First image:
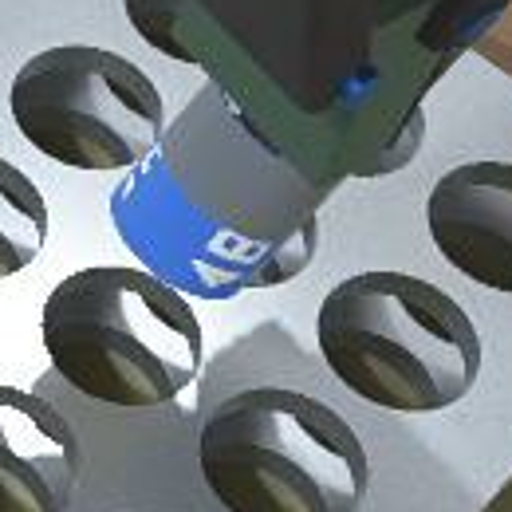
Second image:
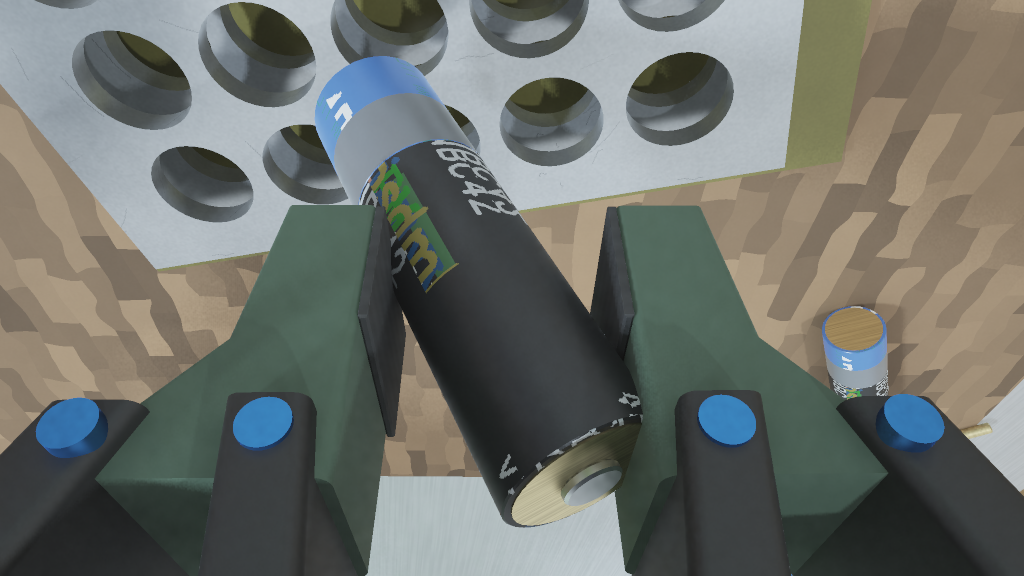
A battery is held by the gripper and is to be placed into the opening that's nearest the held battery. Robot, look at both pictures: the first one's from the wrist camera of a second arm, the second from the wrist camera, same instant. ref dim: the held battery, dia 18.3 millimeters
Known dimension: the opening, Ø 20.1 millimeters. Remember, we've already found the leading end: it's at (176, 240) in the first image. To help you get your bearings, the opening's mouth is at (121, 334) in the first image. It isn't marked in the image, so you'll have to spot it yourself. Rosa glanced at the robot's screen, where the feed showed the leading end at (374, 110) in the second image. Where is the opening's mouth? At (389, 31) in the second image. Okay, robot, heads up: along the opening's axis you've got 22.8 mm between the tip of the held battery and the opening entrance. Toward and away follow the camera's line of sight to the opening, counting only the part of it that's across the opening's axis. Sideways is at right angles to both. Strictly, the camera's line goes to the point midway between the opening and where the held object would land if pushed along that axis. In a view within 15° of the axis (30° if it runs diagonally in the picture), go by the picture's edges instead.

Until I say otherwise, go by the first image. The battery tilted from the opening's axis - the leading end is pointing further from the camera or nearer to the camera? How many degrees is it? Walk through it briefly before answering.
Leading end at (176, 240)
10 mm back along its center line: (227, 183)
If it were straight, that would be at (199, 192)
The difference has a component of 24.7 px further from the camera
At about 7.07 px/mm, that's 24.7 / 7.07 = 3.5 mm
Its tail end leans asin(3.5 / 10) = 20° that way, so its leading end points nearer to the camera
Final answer: nearer, 20°

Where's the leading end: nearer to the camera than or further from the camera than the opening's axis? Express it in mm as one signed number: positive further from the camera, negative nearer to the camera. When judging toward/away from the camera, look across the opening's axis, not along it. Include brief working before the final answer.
The first image: leading end at (176, 240), opening at (121, 334)
The second image: leading end at (374, 110), opening at (389, 31)
Let g be the gap along the axis, d the offset away from the first image's camera, and s the offset to the right in the first image
s ≈ 1.0 mm
In the first image it looks 12.4 mm out along the axis: 0.57 g + 0.82 d = 12.4
In the second image it looks 11.7 mm out along the axis: 0.47 g - 0.64 d + 0.61 s = 11.7
Solving: g = 22.7 mm, d = -0.7 mm
Final answer: -0.7

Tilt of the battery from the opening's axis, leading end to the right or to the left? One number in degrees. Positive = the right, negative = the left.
-14
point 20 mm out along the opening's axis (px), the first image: (163, 246)
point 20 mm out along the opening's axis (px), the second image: (376, 94)
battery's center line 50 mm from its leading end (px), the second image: (520, 360)
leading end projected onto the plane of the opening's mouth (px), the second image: (390, 37)
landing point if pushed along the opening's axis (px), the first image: (127, 341)
